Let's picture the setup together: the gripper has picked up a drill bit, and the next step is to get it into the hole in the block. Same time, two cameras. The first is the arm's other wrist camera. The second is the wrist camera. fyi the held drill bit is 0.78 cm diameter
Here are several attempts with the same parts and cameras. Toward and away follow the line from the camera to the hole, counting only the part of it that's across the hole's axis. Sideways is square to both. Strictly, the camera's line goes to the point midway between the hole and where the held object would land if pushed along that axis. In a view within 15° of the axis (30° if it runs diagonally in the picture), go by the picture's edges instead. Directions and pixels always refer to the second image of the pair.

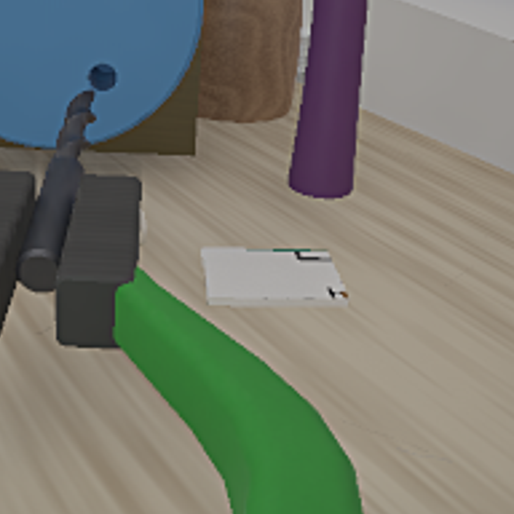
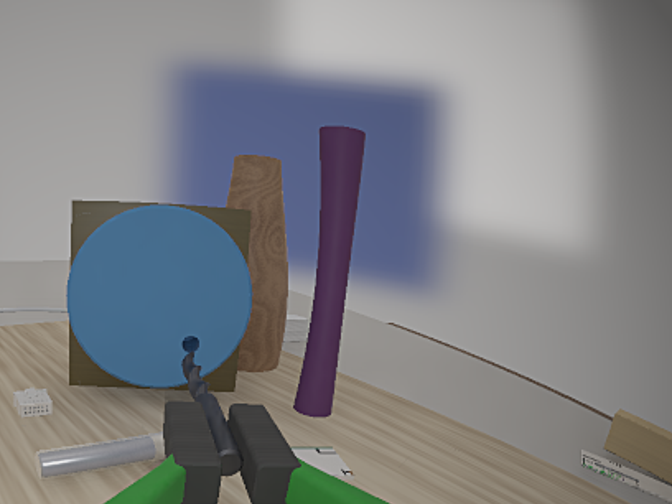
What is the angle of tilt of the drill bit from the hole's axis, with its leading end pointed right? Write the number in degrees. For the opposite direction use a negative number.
-1
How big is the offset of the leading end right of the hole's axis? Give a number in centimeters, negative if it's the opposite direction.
-0.3
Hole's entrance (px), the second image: (190, 344)

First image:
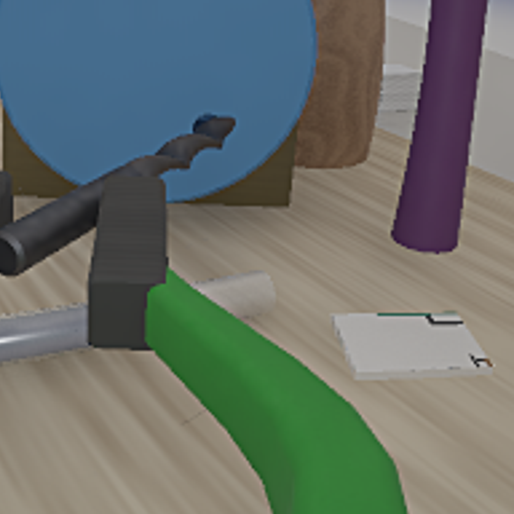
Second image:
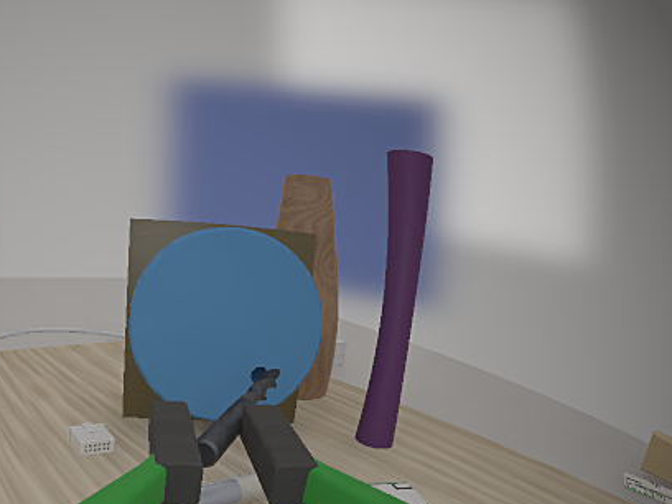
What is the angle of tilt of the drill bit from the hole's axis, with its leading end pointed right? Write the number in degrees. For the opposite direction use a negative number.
27
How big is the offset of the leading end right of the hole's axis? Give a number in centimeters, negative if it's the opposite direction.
0.4
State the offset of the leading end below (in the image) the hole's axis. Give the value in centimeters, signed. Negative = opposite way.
-0.3
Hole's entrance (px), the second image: (259, 376)

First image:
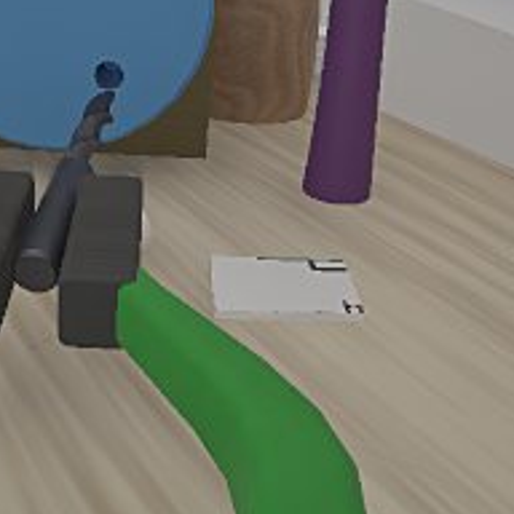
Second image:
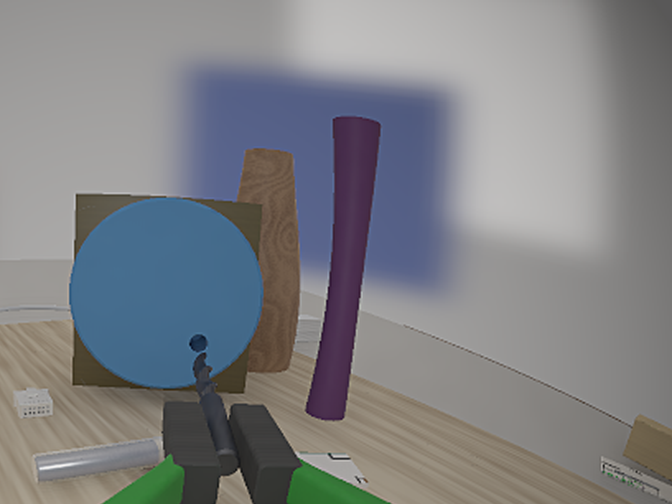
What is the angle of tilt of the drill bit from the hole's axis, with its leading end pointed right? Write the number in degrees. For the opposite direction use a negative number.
1
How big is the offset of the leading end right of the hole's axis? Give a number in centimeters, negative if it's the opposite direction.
-0.2
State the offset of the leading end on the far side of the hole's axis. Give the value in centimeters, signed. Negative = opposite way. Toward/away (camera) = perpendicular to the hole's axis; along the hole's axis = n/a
0.4
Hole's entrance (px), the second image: (198, 343)

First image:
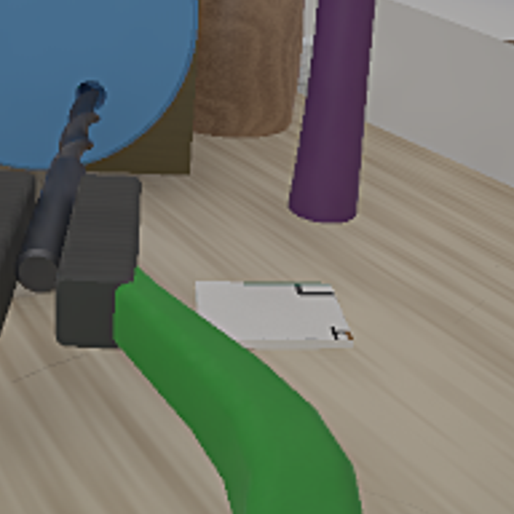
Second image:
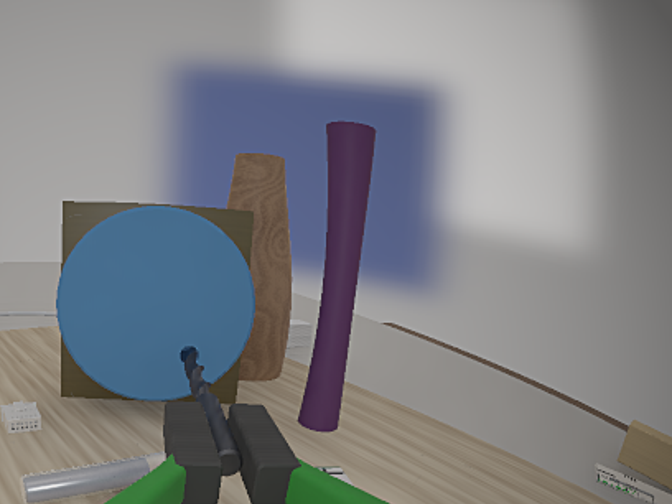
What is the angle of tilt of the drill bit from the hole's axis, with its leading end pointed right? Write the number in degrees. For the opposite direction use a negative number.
0
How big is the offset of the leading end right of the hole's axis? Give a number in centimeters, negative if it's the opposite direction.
0.0
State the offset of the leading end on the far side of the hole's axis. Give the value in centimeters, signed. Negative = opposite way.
0.0
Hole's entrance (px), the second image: (189, 355)

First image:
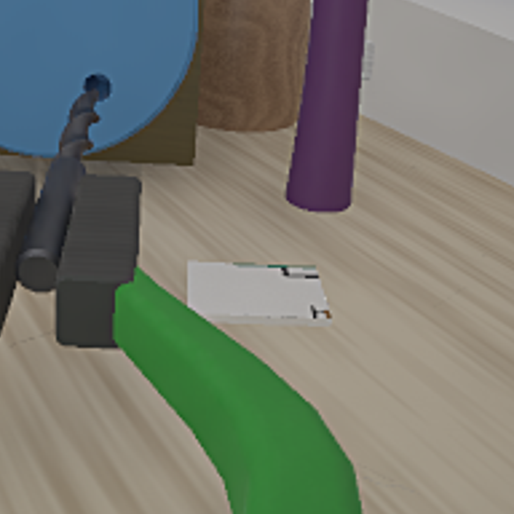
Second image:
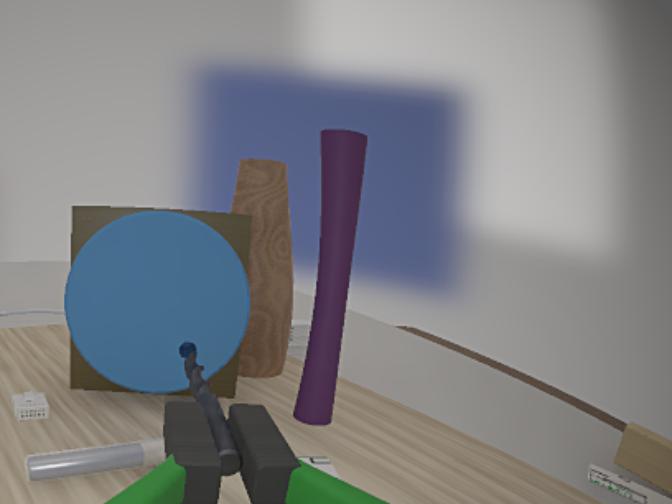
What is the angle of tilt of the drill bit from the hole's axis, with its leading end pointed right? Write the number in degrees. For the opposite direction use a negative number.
-3
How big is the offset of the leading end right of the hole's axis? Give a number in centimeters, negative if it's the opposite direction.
0.0
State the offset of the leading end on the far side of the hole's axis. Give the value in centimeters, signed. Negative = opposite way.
-0.1
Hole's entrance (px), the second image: (187, 350)

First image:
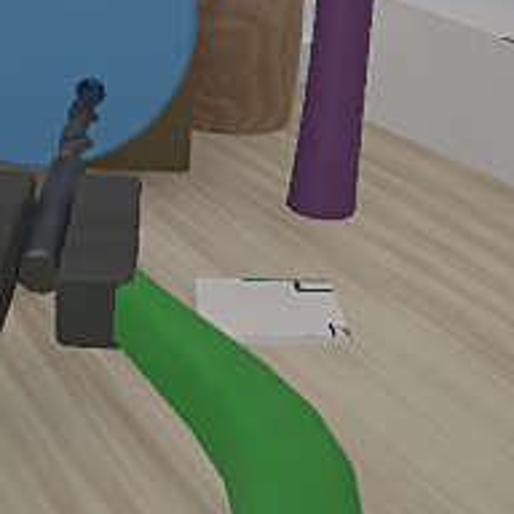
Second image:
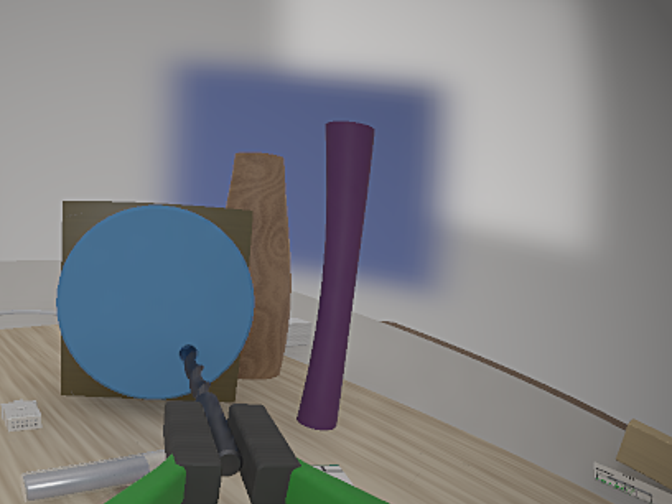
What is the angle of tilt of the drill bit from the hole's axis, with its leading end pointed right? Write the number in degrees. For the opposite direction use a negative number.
0
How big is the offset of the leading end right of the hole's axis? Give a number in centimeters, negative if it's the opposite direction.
0.0
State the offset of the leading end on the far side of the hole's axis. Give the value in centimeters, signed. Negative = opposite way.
0.0
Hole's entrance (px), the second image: (188, 354)
